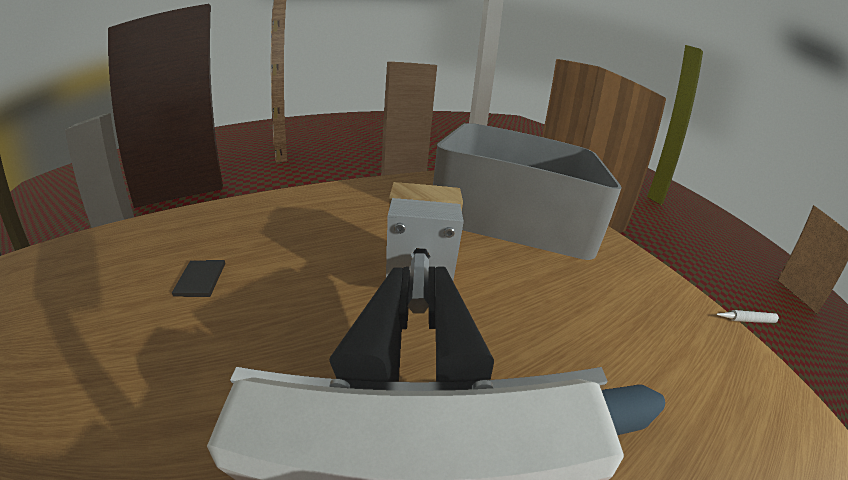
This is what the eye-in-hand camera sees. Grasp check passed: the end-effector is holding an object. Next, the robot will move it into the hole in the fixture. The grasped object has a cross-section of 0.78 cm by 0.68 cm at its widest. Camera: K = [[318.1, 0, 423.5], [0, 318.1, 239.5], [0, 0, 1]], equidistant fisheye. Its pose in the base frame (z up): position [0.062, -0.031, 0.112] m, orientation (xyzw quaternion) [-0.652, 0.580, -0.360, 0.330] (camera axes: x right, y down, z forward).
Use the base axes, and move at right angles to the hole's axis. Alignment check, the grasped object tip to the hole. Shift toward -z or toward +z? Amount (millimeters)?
0.1 mm -z

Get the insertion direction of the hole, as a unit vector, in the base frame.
[1.00, 0.05, 0.00]

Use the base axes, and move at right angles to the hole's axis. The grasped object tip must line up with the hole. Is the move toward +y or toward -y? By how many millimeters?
0.0 mm

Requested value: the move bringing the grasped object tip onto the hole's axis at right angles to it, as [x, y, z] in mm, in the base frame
[0.0, 0.0, -0.1]

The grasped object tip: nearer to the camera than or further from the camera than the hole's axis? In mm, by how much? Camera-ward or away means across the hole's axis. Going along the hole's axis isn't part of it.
0.1 mm nearer

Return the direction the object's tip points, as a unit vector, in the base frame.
[0.99, 0.05, -0.10]

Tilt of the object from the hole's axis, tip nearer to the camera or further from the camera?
Further

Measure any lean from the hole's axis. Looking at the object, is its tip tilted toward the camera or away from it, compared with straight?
away
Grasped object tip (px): [420, 260]
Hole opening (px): [420, 255]
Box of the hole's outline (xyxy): [411, 248, 429, 262]
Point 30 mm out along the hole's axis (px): [418, 301]
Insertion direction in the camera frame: [0.02, -0.52, 0.85]
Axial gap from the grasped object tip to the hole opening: 3.6 mm
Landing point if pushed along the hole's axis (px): [420, 255]
